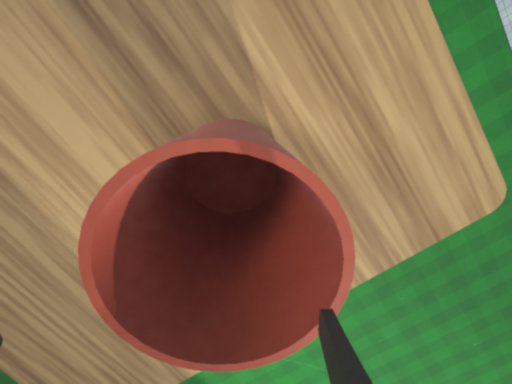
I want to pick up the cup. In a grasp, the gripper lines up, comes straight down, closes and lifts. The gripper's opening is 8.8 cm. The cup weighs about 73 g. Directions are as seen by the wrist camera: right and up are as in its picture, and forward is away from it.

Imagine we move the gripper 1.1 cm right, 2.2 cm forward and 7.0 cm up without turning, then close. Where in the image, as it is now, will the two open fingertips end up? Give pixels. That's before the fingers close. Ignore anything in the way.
(80, 97) and (339, 93)

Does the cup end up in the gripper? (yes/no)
no
